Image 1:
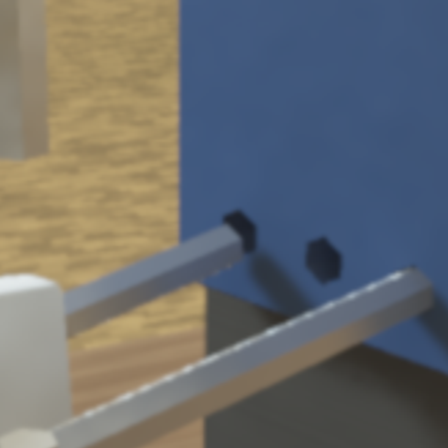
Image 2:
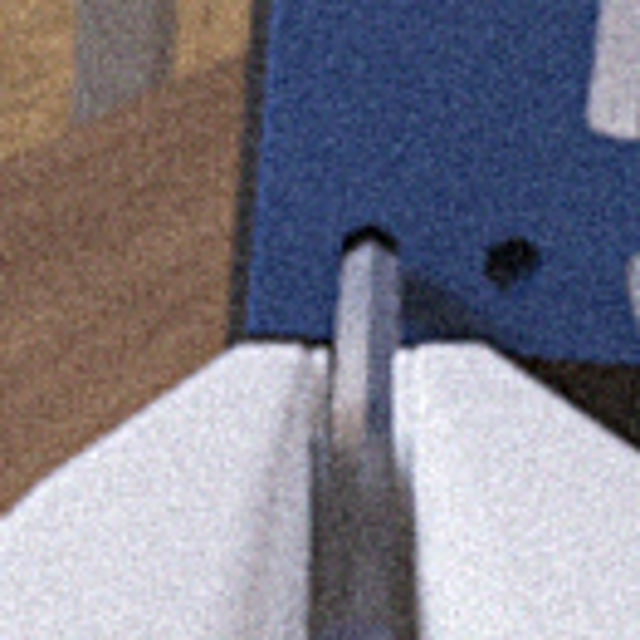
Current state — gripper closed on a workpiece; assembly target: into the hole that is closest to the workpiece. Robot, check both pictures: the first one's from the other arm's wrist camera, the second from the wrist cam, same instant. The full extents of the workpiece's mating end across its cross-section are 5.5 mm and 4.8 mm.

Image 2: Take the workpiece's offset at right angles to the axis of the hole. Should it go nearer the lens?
Yes
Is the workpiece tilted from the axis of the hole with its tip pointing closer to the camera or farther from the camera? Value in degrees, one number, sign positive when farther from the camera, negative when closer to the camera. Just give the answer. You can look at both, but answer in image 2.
-3
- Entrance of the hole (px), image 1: [239, 233]
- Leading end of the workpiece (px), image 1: [229, 245]
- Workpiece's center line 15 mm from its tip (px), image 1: [138, 285]
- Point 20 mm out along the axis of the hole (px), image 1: [117, 278]
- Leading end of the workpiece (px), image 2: [371, 271]
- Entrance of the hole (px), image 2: [370, 253]
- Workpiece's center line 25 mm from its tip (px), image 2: [365, 398]
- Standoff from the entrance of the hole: 1.9 mm
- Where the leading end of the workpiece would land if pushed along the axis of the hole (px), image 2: [371, 263]
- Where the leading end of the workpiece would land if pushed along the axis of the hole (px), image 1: [240, 241]
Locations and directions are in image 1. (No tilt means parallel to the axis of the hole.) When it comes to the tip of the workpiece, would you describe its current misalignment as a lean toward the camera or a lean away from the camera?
Toward
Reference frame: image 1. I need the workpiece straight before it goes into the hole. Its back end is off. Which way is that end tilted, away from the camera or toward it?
Away from the camera.
